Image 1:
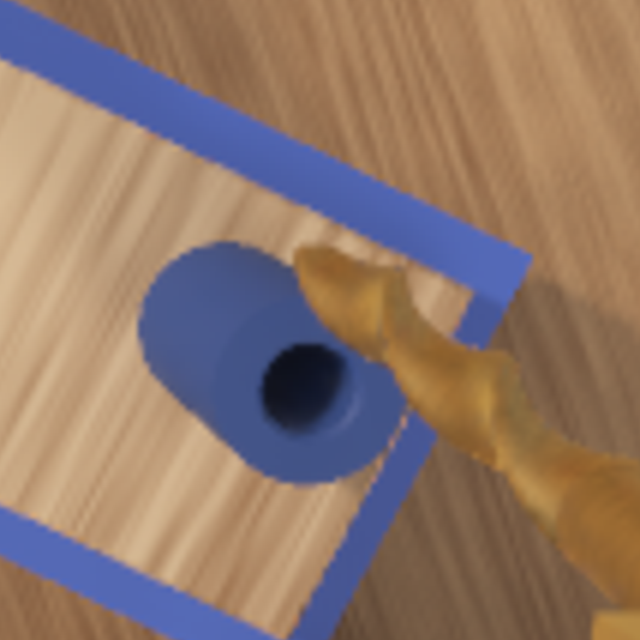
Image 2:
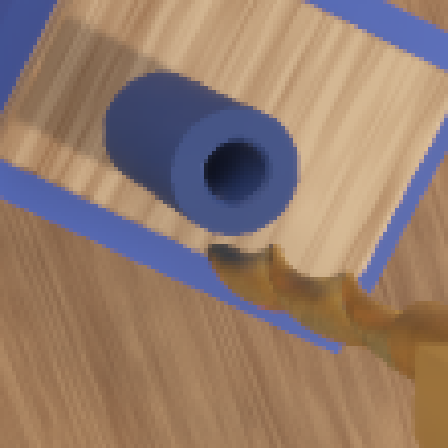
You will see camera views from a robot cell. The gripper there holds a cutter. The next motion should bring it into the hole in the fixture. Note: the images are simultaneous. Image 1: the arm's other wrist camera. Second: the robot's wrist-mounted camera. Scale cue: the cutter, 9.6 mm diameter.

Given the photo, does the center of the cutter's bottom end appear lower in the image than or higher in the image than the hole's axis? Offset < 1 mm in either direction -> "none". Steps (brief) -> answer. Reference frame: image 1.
Leading end at (332, 269), hole at (310, 390)
Gap along the axis ≈ 2.9 mm
Pushed straight in, it lands at (323, 264)
Its miss has a component of 126.2 px up in the image
Scale that way ≈ 9.37 px/mm
Offset = 126.2 / 9.37 = 13.5 mm
So: Higher

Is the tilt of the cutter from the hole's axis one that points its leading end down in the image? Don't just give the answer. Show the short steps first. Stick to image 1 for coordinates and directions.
Leading end at (332, 269)
50 mm back along its center line: (554, 464)
If it were straight, that would be at (533, 381)
The difference has a component of 84.1 px down in the image
At about 11.94 px/mm, that's 84.1 / 11.94 = 7.0 mm
Its back end leans asin(7.0 / 50) = 8° that way, so its leading end points up in the image
So: No

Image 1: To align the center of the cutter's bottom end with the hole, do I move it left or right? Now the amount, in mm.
0.9 mm left
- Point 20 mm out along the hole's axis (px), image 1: (376, 439)
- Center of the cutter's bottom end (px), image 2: (233, 261)
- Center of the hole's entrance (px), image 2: (235, 172)
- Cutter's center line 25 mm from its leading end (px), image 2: (301, 289)
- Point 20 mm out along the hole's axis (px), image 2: (294, 205)
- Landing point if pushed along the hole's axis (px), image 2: (226, 256)
